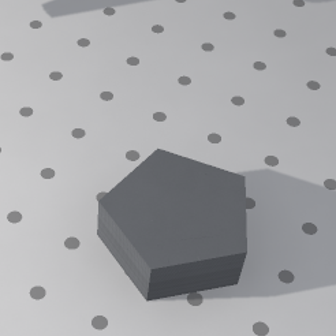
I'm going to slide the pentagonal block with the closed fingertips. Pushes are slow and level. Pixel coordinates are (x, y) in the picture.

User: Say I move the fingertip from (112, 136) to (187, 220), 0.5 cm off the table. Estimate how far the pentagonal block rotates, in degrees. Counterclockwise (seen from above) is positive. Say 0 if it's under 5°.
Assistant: -27
